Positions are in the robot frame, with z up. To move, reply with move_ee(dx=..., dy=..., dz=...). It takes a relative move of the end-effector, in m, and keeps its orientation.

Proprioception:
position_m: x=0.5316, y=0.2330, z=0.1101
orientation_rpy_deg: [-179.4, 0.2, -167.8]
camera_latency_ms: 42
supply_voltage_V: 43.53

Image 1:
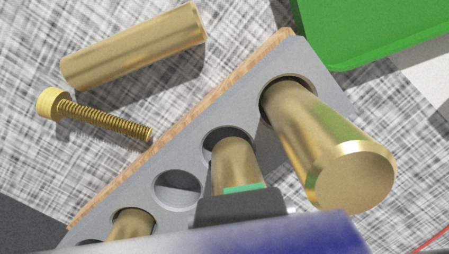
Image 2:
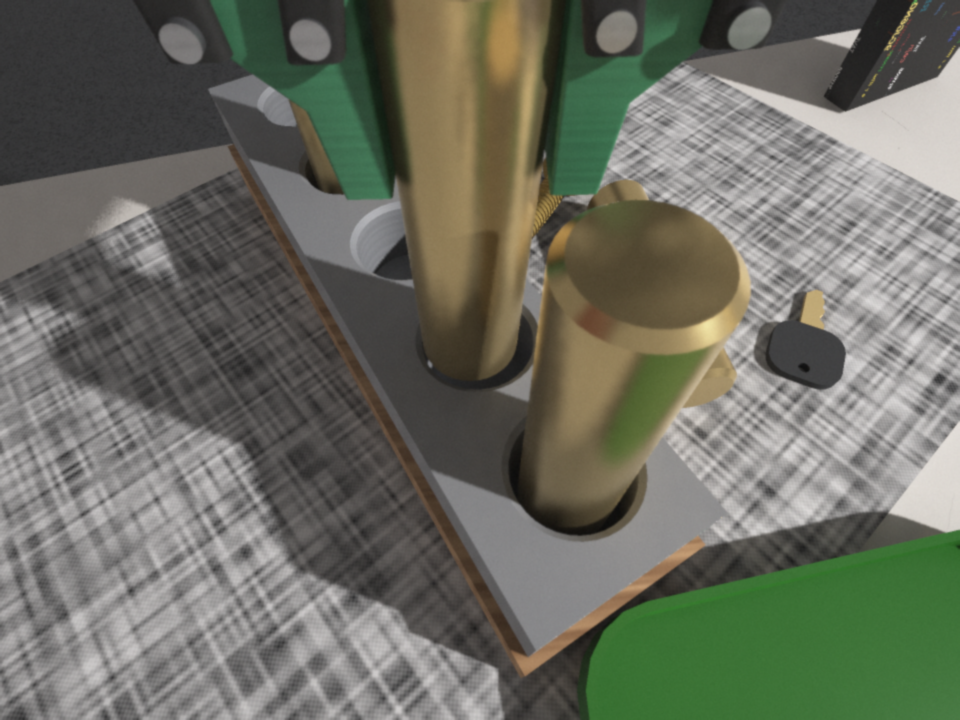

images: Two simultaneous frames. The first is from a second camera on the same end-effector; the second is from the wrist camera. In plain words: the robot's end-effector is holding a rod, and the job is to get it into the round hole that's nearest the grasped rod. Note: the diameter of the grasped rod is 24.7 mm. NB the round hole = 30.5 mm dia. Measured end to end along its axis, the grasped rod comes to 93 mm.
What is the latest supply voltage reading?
43.53 V

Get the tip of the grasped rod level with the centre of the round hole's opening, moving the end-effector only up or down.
move_ee(dx=0.0000, dy=0.0000, dz=-0.0008)
